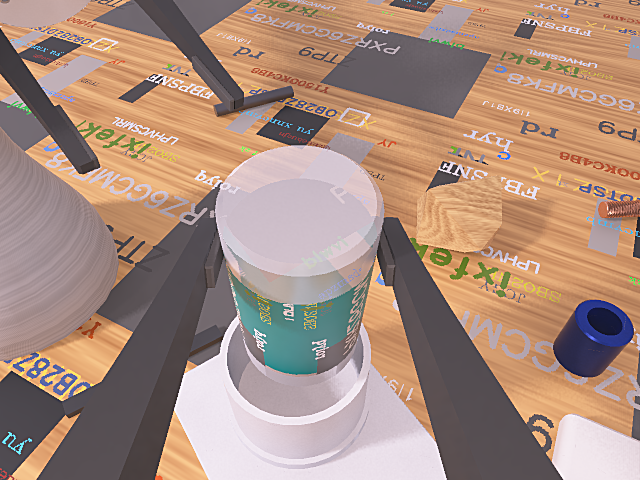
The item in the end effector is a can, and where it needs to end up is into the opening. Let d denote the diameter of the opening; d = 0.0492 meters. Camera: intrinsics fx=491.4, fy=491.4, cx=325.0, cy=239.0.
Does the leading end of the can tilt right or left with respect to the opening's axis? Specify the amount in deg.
left, 1°

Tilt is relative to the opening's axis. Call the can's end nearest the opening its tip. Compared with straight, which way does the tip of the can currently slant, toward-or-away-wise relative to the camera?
Away from the camera

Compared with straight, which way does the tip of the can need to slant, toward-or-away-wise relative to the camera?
Toward the camera

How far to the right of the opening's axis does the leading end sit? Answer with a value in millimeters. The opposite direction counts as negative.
2.5

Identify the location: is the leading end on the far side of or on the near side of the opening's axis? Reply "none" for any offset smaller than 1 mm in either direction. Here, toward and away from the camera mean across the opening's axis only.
far side

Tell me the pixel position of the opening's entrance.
(295, 350)

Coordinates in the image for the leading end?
(301, 332)

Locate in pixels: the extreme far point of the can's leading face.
(297, 288)

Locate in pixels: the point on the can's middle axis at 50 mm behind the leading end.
(300, 255)

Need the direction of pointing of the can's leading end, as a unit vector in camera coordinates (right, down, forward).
[-0.04, 0.58, 0.81]

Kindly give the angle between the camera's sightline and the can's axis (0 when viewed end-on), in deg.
25°

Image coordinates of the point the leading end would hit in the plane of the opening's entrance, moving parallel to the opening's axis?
(301, 338)

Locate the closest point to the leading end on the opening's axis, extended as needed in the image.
(295, 344)
